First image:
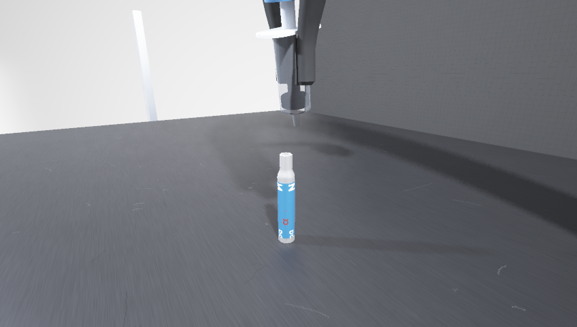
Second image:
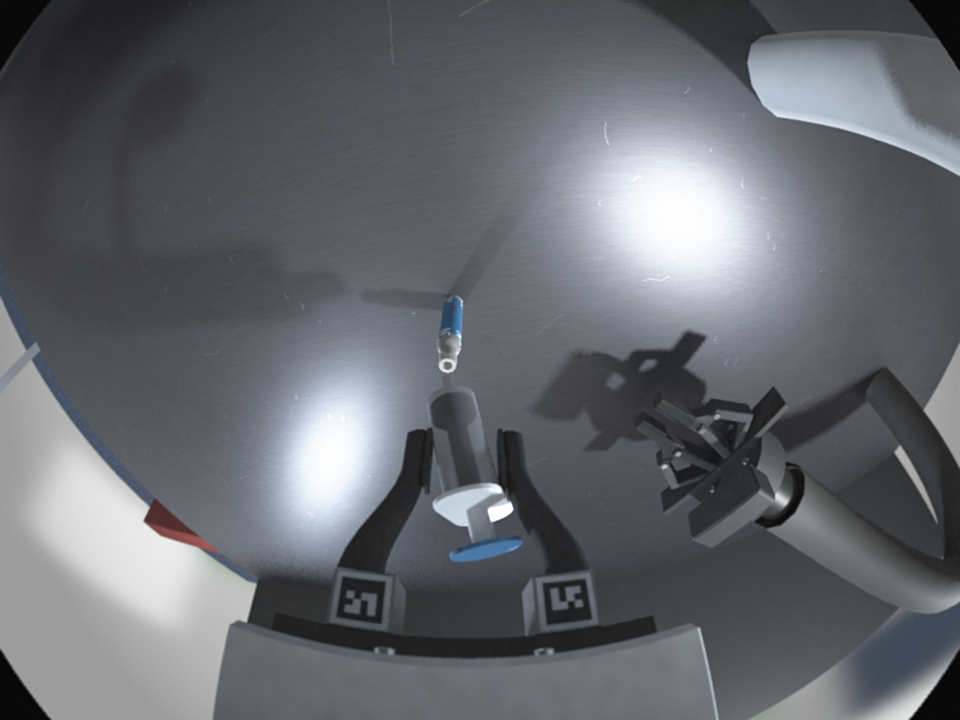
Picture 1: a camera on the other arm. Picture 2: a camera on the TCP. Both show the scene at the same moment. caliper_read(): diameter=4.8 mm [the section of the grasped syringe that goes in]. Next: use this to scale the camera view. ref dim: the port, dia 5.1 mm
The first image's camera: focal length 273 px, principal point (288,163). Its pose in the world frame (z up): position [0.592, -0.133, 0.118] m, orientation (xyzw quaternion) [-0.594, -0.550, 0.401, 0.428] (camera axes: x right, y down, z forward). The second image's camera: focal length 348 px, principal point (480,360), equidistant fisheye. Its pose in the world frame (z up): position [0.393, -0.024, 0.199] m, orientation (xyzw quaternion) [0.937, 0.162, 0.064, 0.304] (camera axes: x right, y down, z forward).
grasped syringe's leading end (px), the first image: (296,125)
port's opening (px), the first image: (285,153)
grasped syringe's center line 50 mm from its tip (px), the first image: (290,44)
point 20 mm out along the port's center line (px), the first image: (285,124)
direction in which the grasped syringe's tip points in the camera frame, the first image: [0.09, 0.83, 0.55]
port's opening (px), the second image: (447,365)
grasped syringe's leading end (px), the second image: (445,378)
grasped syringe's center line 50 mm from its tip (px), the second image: (470,487)
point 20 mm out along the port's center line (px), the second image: (444,393)
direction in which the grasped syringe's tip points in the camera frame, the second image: [-0.23, -0.71, 0.66]
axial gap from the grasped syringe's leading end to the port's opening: 19 mm
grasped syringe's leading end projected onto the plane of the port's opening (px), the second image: (447,352)
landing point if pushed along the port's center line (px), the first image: (296,152)
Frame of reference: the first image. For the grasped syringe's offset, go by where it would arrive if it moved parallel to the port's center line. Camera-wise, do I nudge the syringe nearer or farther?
nearer
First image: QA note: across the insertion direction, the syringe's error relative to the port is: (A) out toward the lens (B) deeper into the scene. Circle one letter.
B
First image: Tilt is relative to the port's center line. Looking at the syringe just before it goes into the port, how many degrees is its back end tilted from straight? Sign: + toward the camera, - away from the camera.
+15.4°
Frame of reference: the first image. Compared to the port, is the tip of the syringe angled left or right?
Right.
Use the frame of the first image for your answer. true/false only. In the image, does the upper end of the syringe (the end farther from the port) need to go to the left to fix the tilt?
false
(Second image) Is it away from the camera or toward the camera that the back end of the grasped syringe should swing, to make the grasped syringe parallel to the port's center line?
toward
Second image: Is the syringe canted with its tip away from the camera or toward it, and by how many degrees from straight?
Tip toward the camera, 9.3°
